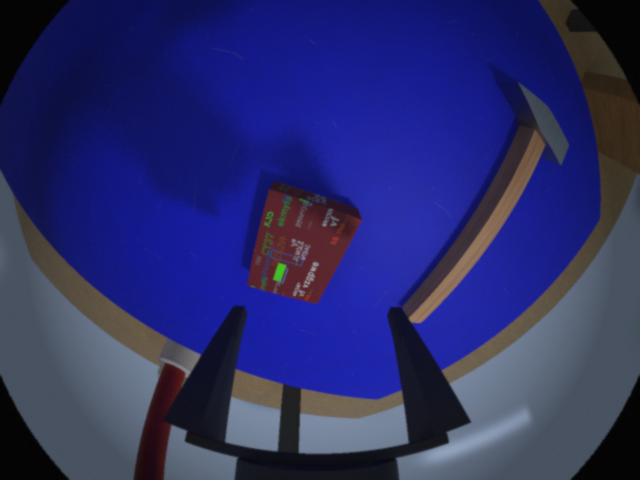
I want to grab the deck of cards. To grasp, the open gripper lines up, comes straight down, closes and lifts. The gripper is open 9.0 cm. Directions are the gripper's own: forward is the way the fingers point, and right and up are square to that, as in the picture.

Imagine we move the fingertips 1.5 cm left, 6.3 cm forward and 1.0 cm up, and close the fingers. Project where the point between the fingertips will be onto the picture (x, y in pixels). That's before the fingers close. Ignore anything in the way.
(299, 243)

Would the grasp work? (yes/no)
yes
